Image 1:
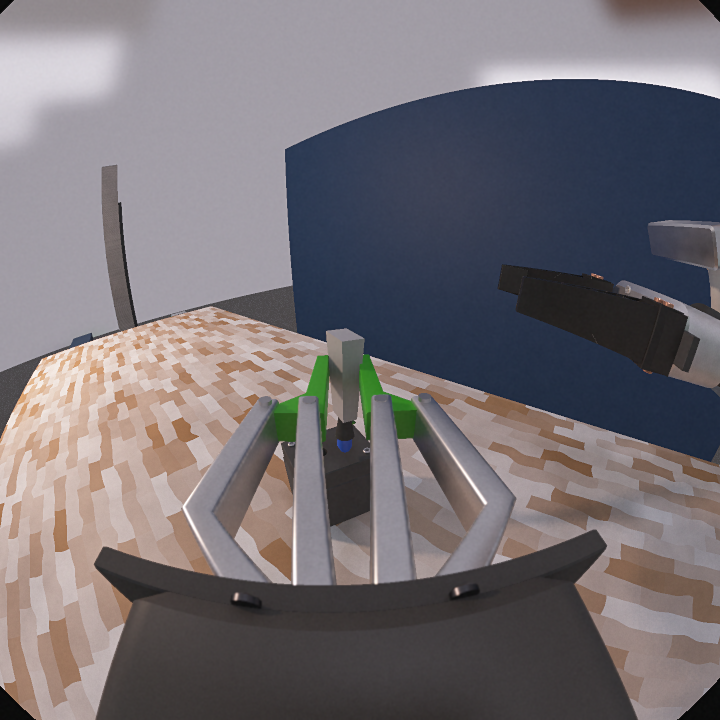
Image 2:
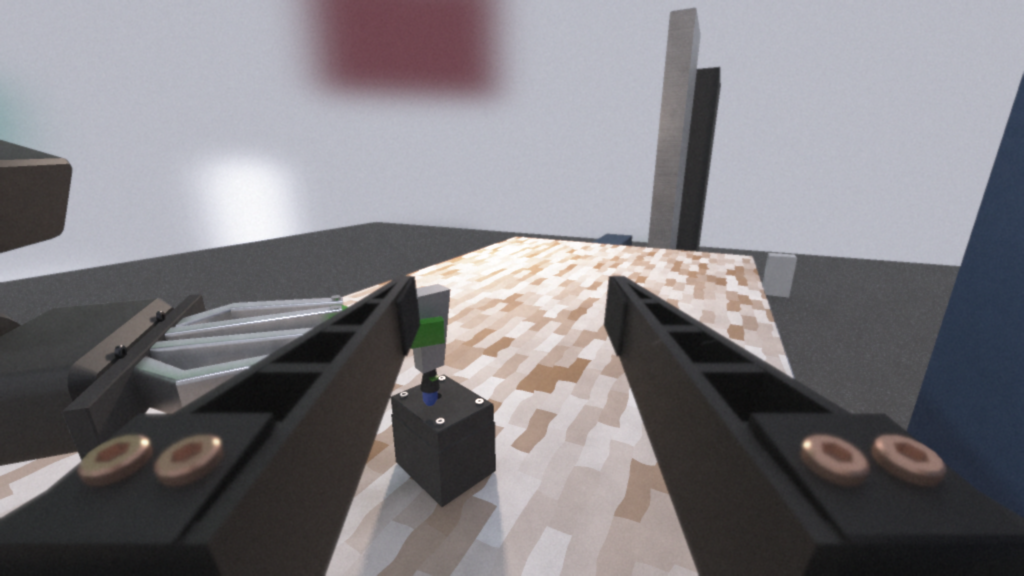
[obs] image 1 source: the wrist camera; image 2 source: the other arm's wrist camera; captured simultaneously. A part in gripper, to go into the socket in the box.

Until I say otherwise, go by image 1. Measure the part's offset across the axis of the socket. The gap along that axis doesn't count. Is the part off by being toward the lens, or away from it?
Toward the lens, 5.8 mm.
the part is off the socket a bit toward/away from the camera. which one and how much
toward, 5.8 mm
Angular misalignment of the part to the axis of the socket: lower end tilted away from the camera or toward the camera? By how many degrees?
Toward, 2°
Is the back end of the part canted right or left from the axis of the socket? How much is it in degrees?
Right, 3°
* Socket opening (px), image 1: (320, 452)
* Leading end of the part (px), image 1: (344, 449)
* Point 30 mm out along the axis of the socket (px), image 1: (314, 407)
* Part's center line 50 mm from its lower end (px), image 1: (344, 362)
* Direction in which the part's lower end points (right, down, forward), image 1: [-0.01, 0.95, 0.32]
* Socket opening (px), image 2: (434, 396)
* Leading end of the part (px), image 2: (430, 403)
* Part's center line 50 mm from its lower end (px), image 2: (428, 316)
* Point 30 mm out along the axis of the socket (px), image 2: (431, 348)
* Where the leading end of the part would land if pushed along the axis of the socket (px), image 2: (430, 411)
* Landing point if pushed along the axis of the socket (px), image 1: (345, 456)
